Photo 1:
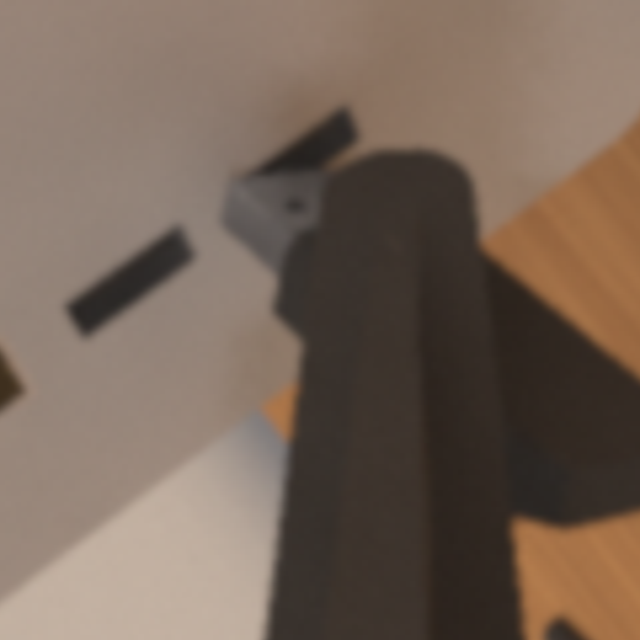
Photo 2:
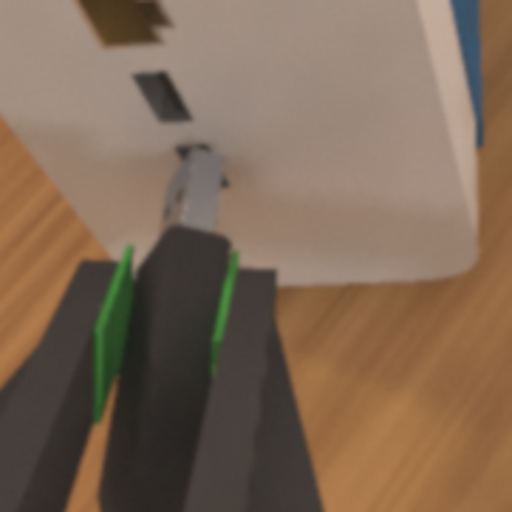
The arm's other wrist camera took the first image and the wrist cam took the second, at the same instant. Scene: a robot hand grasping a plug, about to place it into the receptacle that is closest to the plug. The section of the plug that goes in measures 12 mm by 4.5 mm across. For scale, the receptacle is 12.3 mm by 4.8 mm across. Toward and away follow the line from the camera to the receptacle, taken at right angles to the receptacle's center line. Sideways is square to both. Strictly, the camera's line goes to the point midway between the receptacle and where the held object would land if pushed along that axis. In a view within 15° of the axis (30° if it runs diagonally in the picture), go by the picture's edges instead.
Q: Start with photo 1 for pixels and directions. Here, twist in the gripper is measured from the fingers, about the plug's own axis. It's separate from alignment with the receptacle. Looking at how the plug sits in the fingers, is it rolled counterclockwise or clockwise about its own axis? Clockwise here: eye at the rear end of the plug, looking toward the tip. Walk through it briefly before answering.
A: Across its tip, its midline runs from (274, 217) to (285, 172)
Square in the fingers, that would run from (283, 214) to (277, 174)
So it's rolled about 22° clockwise
=> clockwise

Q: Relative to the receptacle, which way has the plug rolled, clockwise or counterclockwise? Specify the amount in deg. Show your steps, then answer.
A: Across its tip, its midline runs from (274, 217) to (285, 172)
Matched to the receptacle, that would run from (287, 212) to (272, 177)
So it's rolled about 35° clockwise
=> 35° clockwise

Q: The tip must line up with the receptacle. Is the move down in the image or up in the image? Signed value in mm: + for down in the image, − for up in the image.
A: -3.4

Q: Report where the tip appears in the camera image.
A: (280, 194)

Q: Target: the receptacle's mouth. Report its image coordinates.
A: (300, 160)

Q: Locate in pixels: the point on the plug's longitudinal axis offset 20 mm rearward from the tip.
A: (412, 311)

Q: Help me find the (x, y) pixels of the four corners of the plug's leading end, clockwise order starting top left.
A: (227, 178), (341, 166), (330, 211), (217, 224)

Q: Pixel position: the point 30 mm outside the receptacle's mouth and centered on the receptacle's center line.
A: (504, 335)

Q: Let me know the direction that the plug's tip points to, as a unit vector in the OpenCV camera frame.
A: [-0.57, -0.46, 0.68]

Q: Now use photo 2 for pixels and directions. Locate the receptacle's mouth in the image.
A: (202, 167)

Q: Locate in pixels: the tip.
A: (195, 169)

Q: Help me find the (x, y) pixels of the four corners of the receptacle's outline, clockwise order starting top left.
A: (173, 146), (207, 144), (230, 187), (198, 189)

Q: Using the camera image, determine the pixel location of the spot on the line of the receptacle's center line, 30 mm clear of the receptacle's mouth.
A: (171, 387)

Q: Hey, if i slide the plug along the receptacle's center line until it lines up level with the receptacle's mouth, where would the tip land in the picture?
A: (197, 154)

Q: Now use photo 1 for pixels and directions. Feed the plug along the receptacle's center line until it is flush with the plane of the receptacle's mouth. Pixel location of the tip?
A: (265, 182)
